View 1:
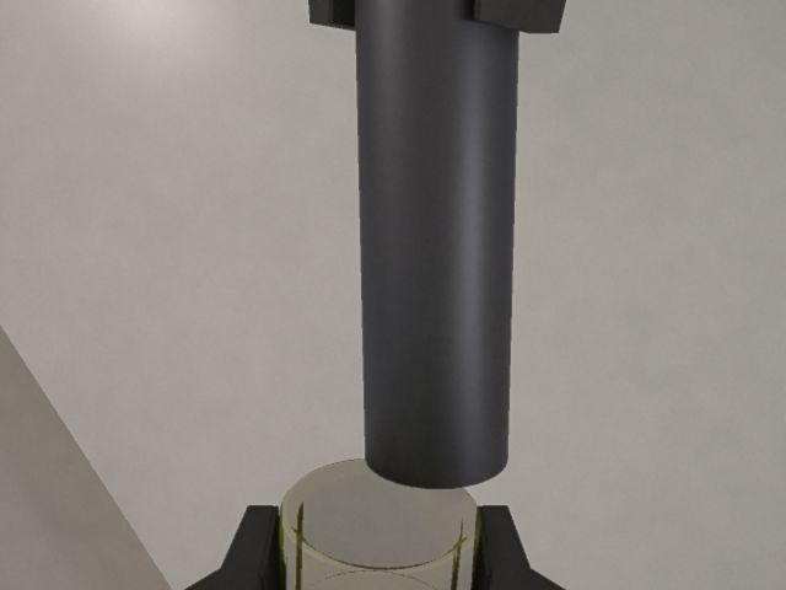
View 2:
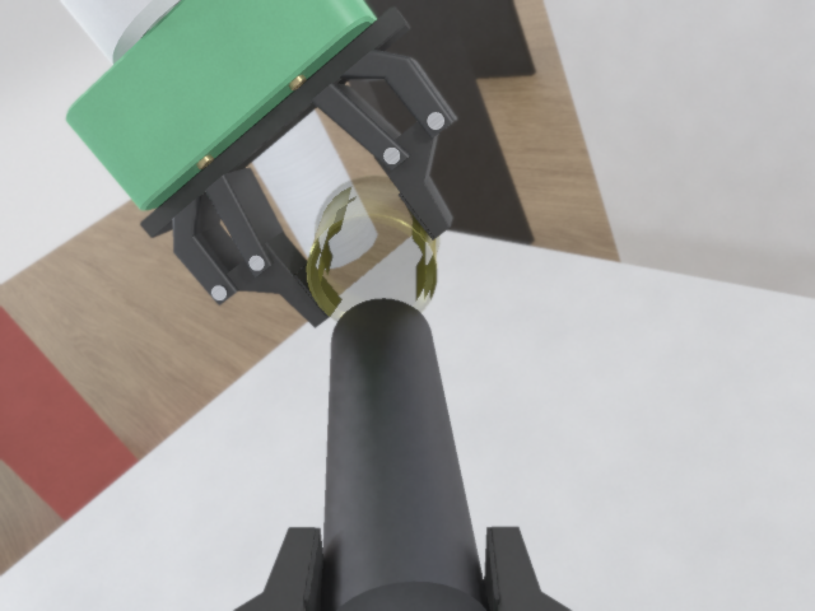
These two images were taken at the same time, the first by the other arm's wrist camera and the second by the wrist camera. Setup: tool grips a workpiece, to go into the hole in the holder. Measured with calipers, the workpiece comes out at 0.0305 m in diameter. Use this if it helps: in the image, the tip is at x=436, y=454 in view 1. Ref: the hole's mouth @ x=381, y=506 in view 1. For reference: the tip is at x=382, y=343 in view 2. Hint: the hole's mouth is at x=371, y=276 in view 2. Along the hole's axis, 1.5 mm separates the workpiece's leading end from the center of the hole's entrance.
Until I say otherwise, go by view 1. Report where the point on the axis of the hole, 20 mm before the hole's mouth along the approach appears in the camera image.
x=386, y=409
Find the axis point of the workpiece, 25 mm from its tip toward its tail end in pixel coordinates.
x=436, y=342
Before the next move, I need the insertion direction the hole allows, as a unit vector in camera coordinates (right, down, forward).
[-0.06, 0.96, 0.27]
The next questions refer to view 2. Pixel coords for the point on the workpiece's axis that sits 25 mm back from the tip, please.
x=386, y=391
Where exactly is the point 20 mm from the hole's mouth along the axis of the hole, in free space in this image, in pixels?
x=367, y=308
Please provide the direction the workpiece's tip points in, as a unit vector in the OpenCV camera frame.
[-0.08, -0.47, 0.88]
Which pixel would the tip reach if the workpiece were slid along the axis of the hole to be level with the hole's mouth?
x=382, y=341
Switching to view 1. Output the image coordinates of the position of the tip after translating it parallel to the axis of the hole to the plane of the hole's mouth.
x=435, y=460
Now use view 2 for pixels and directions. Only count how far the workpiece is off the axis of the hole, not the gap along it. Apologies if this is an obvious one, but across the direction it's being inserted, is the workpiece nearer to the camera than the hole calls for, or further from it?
further
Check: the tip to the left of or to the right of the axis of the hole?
Right
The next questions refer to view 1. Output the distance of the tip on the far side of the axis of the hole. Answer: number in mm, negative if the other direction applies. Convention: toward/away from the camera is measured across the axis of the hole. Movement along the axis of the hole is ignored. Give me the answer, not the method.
19.1
